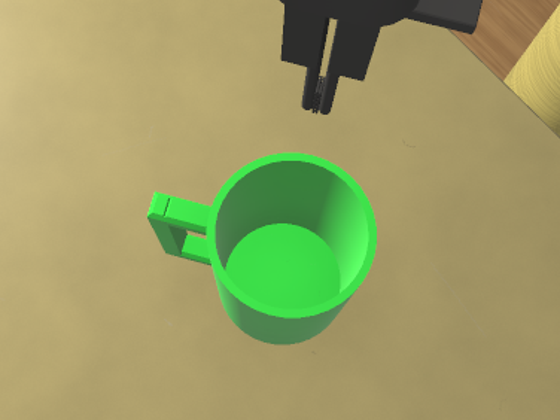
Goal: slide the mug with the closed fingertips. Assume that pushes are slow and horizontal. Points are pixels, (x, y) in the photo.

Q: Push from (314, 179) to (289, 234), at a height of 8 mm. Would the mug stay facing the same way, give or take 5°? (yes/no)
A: yes
